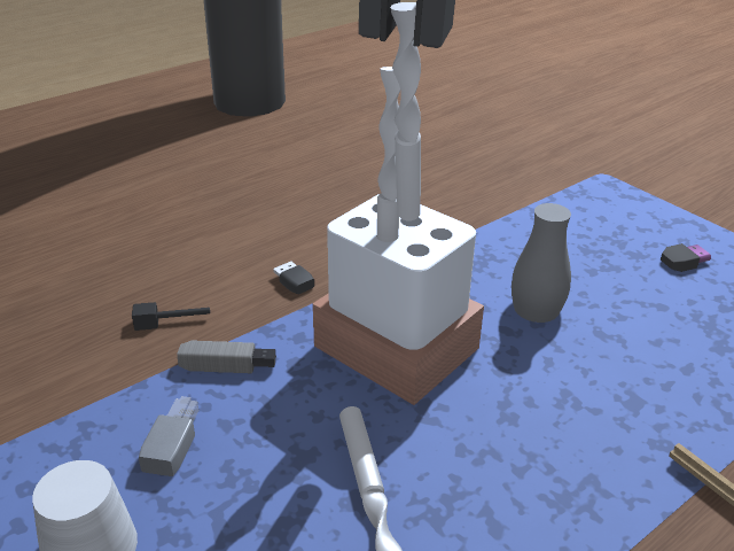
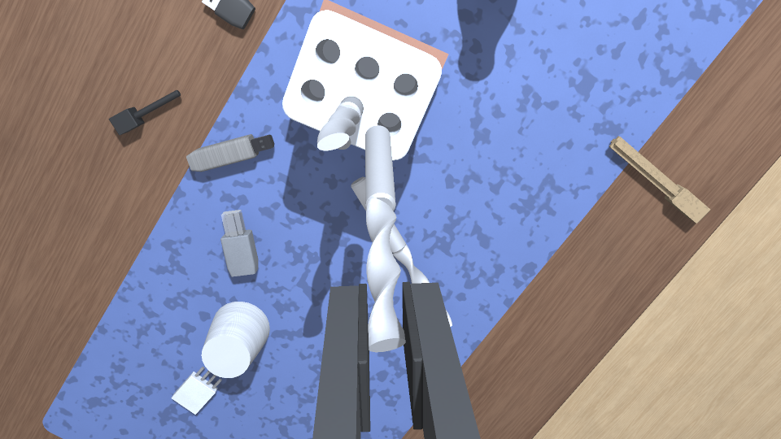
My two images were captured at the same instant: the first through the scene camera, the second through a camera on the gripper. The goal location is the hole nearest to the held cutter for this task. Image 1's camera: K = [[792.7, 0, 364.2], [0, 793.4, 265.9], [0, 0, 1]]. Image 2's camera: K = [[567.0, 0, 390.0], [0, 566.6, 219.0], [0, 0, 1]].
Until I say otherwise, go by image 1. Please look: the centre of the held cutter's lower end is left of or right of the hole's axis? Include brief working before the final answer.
Leading end at (408, 213), hole at (418, 250)
Gap along the axis ≈ 21.3 mm
Pushed straight in, it lands at (407, 249)
Its miss has a component of 10.9 px left
Scale that way ≈ 2.0 px/mm
Offset = 10.9 / 2.0 = 5.4 mm
Answer: left
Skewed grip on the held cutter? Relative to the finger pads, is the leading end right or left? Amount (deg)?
0°
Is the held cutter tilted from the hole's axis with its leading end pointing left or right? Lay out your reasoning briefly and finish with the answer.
Leading end at (408, 213)
50 mm back along its center line: (407, 140)
If it were straight, that would be at (413, 117)
The difference has a component of 4.2 px left
At about 2.27 px/mm, that's 4.2 / 2.27 = 1.9 mm
Its rear end leans asin(1.9 / 50) = 2° that way, so its leading end points right
Answer: right
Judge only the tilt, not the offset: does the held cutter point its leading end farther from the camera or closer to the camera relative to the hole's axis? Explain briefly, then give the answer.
If it were straight, the held cutter would be seen about 59° from end-on
It's seen about 39° from end-on
Its rear end leans 59 - 39 = 20° closer to the camera, so its leading end points farther from the camera
Answer: farther
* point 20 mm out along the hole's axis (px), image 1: (420, 215)
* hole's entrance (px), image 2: (389, 124)
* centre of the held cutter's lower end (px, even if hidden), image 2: (377, 135)
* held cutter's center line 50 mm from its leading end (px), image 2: (380, 201)
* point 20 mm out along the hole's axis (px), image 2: (389, 131)
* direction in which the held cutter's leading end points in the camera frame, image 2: [-0.04, -0.62, 0.79]
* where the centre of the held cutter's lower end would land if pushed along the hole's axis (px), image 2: (378, 127)
